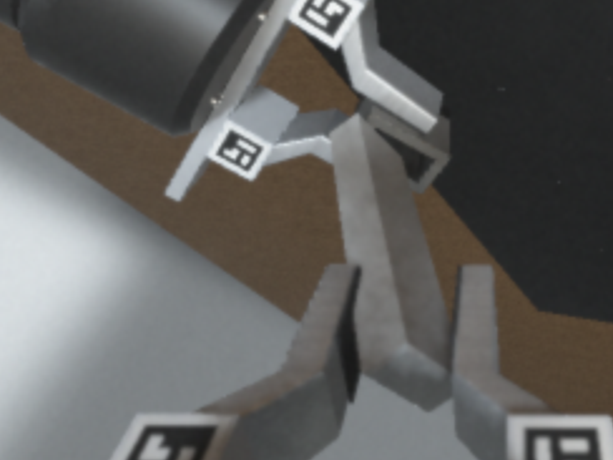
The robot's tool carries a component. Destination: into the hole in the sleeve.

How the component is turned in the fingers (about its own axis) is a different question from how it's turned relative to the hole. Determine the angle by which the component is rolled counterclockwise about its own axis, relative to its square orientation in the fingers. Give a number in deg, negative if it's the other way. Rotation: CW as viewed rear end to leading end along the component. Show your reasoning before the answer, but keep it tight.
Across its leading end, its midline runs from (354, 152) to (377, 135)
Square in the fingers, that would run from (351, 146) to (380, 141)
So it's rolled about 31° counterclockwise
Answer: 31

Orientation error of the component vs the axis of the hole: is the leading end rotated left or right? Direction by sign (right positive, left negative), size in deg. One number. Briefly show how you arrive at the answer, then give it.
Leading end at (366, 144)
50 mm back along its center line: (390, 252)
If it were straight, that would be at (343, 253)
The difference has a component of 45.7 px right
At about 4.05 px/mm, that's 45.7 / 4.05 = 11.3 mm
Its rear end leans asin(11.3 / 50) = 13° that way, so its leading end points left
Answer: -13

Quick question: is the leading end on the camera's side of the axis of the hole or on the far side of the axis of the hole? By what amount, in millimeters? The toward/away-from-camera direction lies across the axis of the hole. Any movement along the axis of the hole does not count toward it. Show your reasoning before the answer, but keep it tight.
Leading end at (366, 144), hole at (397, 156)
Gap along the axis ≈ 2.7 mm
Pushed straight in, it lands at (367, 139)
Its miss has a component of 12.3 px towards the camera
Scale that way ≈ 2.54 px/mm
Offset = 12.3 / 2.54 = 4.8 mm
Answer: Camera's side, 4.8 mm

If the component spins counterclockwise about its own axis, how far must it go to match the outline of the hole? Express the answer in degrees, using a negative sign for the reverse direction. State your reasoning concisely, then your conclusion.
Across its leading end, its midline runs from (354, 152) to (377, 135)
Matched to the hole, that would run from (358, 154) to (373, 133)
So it's rolled about 22° clockwise
Answer: 22

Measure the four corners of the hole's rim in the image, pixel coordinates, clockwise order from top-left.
(375, 128), (435, 160), (417, 183), (358, 152)

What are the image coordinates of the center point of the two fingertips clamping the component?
(413, 298)
